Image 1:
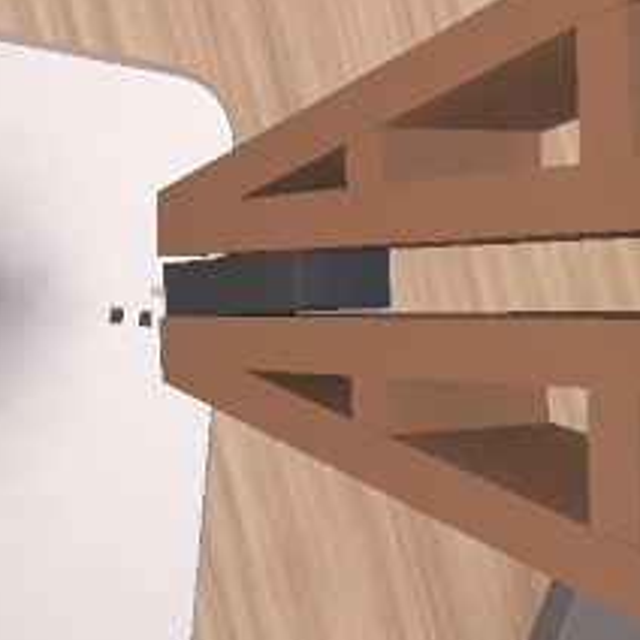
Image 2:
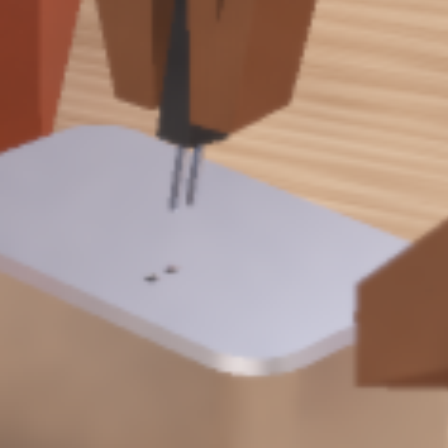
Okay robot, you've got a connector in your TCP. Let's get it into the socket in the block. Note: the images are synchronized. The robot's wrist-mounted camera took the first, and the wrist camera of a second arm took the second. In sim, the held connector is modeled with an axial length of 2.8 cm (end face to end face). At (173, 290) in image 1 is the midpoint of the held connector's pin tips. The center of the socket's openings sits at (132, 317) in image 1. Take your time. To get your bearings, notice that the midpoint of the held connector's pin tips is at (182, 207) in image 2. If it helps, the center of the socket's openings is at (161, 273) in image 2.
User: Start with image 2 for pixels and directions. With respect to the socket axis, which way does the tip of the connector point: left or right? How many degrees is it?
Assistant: Left, 7.2°

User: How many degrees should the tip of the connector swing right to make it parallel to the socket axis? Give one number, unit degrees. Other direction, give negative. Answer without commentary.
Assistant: 7.2

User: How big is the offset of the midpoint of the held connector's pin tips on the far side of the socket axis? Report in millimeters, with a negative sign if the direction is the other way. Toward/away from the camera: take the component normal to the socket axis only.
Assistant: -0.7

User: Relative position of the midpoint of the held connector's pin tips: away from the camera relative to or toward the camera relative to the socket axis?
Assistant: Toward

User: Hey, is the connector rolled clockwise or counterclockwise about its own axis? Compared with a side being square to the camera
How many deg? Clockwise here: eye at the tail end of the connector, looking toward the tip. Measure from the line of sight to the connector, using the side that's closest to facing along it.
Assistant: Unclear from this view: probably between 42.0° clockwise and 5.0° counterclockwise. I'd look again from closer, or from another side.
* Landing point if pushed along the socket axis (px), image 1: (126, 291)
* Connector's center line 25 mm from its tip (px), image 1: (322, 280)
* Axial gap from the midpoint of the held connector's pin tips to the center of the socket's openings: 6.7 mm
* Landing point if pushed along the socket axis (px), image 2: (181, 277)

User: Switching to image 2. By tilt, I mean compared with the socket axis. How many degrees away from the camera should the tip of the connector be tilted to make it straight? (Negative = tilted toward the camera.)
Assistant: 8.0°

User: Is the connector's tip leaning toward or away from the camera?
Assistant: It's leaning toward the camera.
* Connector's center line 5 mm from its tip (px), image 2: (190, 152)

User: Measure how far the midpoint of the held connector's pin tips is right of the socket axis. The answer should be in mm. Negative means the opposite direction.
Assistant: 1.8
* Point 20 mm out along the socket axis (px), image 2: (163, 60)

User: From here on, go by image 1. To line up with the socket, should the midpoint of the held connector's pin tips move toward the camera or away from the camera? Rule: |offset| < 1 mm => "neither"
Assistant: neither

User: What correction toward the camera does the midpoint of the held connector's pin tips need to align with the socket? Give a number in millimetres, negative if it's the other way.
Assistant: -0.5
